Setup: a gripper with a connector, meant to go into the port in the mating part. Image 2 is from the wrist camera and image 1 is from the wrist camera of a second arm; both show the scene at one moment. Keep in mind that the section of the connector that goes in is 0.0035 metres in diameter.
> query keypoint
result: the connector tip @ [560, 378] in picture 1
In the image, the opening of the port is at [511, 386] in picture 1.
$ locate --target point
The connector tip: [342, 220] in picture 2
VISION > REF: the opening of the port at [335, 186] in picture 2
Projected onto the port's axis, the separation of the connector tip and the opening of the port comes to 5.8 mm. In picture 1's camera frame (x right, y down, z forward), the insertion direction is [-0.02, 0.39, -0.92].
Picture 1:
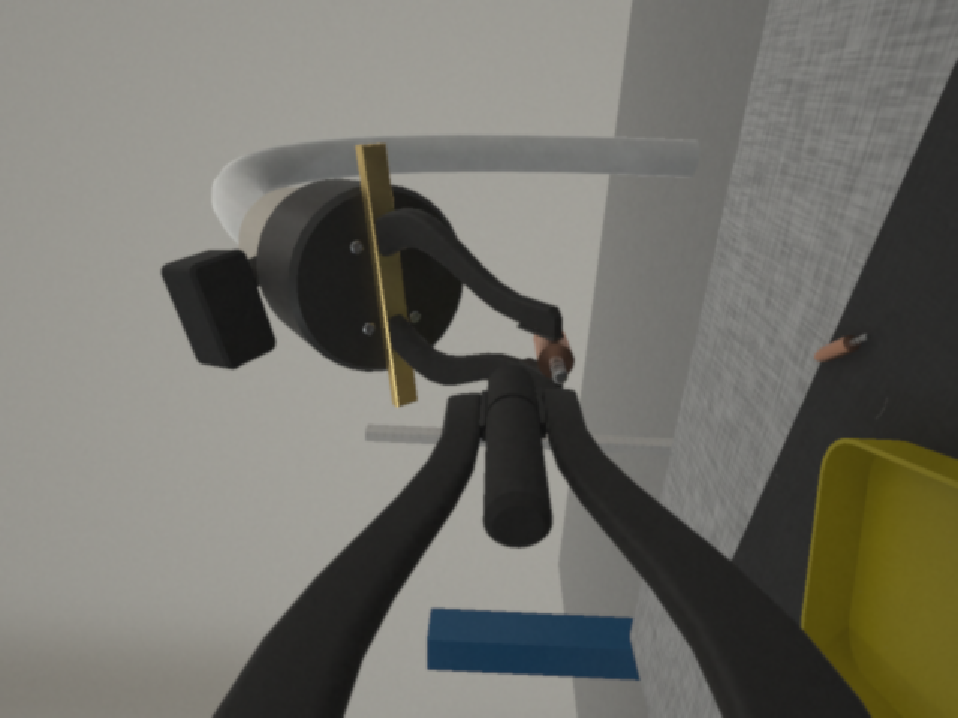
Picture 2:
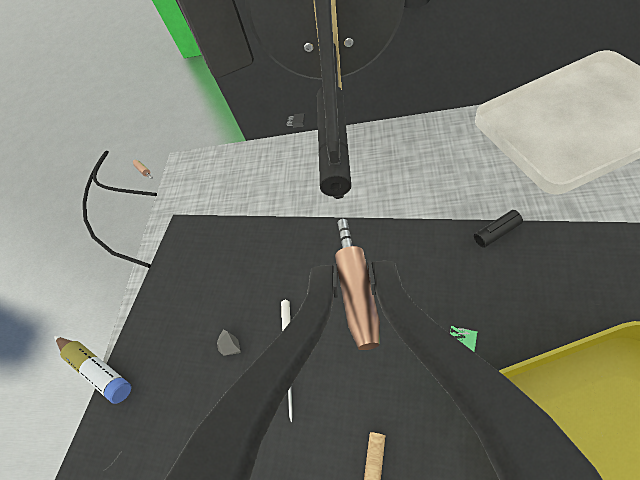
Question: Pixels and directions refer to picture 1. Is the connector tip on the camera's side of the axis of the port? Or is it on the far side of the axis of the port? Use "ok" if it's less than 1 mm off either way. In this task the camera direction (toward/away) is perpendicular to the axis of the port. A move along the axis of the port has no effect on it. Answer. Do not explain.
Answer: far side
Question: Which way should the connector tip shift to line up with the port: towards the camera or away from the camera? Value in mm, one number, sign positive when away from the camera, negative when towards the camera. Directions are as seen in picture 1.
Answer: -2.4
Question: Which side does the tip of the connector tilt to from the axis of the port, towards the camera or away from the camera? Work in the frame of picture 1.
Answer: towards
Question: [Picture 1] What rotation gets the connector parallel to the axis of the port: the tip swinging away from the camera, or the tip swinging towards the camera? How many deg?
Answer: away, 6°
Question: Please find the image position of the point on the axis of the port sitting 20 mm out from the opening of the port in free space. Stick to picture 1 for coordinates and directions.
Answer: [509, 354]
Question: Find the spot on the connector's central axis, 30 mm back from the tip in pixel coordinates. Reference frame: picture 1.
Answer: [551, 346]
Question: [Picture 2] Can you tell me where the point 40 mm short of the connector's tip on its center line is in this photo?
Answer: [364, 327]
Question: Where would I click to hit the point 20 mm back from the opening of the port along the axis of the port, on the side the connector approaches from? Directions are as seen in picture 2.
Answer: [338, 235]
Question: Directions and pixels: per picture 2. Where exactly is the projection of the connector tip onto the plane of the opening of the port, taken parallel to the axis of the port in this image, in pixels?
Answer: [341, 208]
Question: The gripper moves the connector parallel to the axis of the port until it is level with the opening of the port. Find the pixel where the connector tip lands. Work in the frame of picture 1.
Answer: [563, 388]
